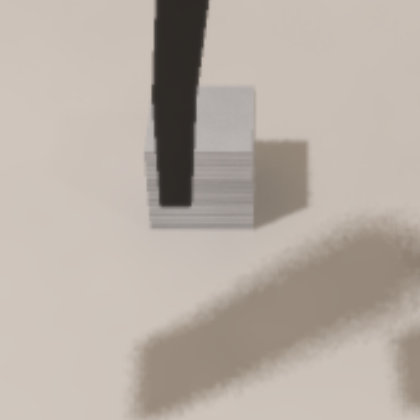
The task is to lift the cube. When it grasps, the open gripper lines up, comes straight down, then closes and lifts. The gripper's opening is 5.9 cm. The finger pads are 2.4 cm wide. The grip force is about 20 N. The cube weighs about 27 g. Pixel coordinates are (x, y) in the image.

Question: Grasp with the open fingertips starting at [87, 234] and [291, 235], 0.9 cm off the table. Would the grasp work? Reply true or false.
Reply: false
